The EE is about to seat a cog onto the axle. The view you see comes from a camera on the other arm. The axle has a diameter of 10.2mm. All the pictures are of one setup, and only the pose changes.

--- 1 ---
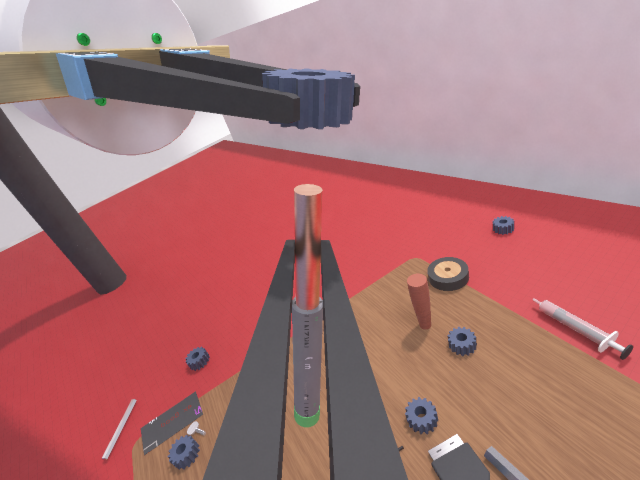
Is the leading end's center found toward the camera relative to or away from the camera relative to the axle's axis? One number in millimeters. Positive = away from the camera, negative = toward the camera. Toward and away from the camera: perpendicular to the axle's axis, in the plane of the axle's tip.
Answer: 0.0
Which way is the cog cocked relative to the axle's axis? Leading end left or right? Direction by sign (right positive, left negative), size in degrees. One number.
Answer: 0
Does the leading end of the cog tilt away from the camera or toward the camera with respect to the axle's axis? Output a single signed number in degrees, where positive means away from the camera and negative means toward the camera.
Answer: 0
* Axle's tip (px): (308, 189)
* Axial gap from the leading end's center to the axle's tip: 24.8 mm

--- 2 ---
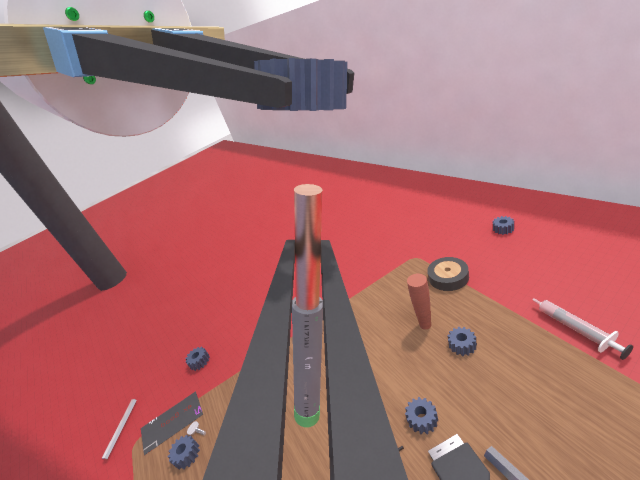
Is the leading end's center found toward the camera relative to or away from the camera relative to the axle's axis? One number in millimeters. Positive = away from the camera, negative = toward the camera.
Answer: -0.4
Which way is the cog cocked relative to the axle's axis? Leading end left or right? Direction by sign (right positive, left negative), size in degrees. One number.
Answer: 1
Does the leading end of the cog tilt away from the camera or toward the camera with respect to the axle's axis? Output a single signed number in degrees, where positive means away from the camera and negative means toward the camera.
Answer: -8
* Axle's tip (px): (308, 189)
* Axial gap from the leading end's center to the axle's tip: 28.0 mm

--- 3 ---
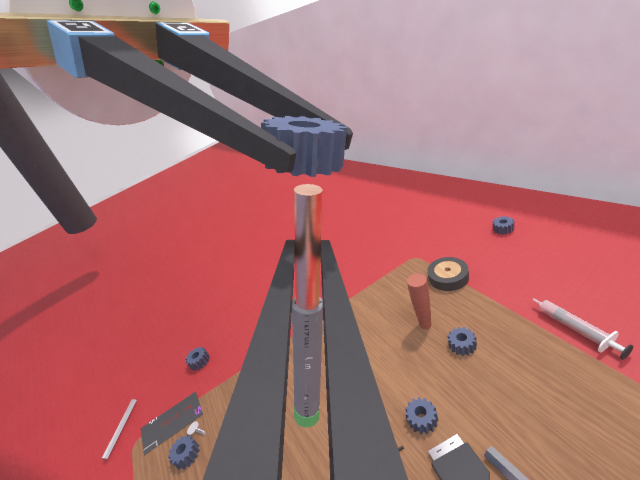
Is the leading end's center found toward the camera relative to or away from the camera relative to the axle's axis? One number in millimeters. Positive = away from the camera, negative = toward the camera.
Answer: 0.1
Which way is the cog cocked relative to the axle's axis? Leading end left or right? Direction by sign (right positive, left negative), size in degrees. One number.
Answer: -3
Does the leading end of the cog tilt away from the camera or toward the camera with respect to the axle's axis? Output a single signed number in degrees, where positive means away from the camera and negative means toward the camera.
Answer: -3
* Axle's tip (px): (308, 189)
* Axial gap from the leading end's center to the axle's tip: 9.6 mm

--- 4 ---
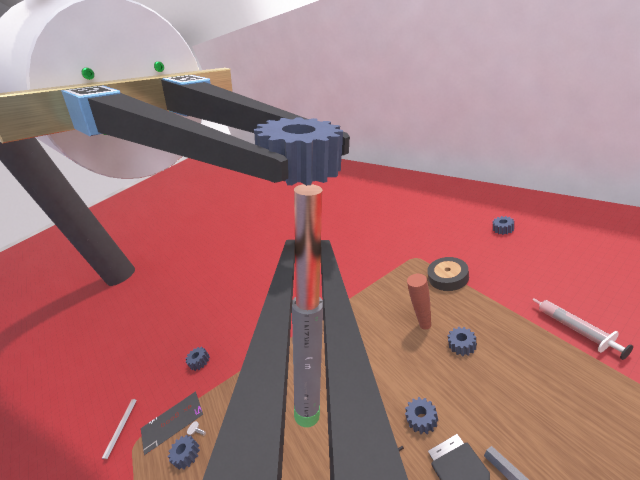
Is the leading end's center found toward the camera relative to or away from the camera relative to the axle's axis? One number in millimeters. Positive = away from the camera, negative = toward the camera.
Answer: -3.4
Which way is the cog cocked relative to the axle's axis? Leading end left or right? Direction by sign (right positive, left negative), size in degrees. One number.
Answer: 0
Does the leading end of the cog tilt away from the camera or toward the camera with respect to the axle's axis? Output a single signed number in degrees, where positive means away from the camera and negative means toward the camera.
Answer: 2
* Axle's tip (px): (308, 189)
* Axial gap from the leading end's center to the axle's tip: 9.1 mm

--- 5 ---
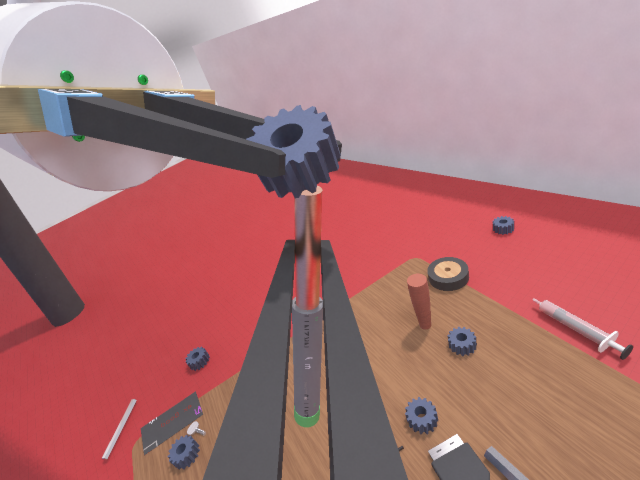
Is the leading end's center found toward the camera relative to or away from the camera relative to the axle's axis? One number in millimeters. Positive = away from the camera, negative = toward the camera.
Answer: -3.6
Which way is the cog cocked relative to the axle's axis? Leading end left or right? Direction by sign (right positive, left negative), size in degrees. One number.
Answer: 18
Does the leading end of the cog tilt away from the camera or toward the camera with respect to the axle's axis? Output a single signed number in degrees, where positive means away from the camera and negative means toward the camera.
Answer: 24
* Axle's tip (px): (308, 189)
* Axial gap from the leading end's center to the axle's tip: 10.1 mm
